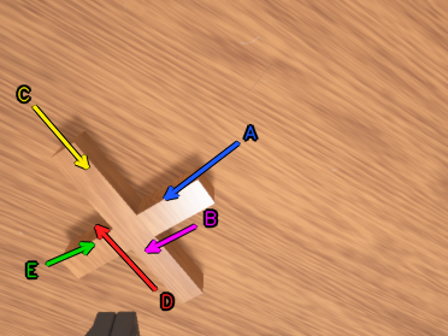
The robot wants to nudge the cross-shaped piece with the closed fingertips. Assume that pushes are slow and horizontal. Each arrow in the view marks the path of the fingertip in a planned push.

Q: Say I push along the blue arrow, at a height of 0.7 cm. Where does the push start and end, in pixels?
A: From [237, 143] to [166, 197]

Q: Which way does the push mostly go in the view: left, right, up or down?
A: left

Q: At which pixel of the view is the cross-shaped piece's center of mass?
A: [136, 224]

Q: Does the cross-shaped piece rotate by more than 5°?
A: No
